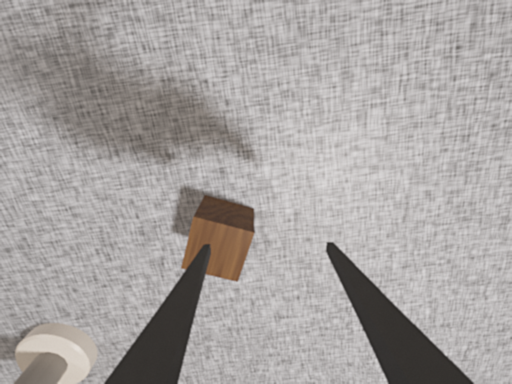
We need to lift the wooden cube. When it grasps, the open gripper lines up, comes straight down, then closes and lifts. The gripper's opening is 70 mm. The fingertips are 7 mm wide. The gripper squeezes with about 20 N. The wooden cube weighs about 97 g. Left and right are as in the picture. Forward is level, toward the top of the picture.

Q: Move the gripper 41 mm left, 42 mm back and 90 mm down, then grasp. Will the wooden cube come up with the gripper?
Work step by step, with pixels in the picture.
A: Open fingertips: (186, 236) and (256, 235)
Their height above the table: 27 mm
Way in: clear.
The fingers overlap it by 27 mm from their tips.
Width at the pads: 59 mm
Once gripped, the pads press on it about 15° from head-on.
Weight: about 97 g
Center of mass: (220, 235), 1 mm horizontally from the middle of where it's gripped
The pads can hold that.
Answer: Yes.

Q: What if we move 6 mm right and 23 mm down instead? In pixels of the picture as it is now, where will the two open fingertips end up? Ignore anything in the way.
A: (224, 230) and (325, 228)

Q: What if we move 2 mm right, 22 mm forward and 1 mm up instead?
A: (212, 216) and (334, 214)

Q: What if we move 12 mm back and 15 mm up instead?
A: (207, 281) and (331, 279)

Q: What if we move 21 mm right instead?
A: (244, 248) and (359, 246)

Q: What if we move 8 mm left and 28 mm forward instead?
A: (194, 205) and (317, 203)

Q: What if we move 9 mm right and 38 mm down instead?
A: (230, 220) and (324, 219)

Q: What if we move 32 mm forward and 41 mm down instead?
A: (216, 178) and (314, 176)

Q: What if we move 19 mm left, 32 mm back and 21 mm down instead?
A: (191, 271) and (287, 269)
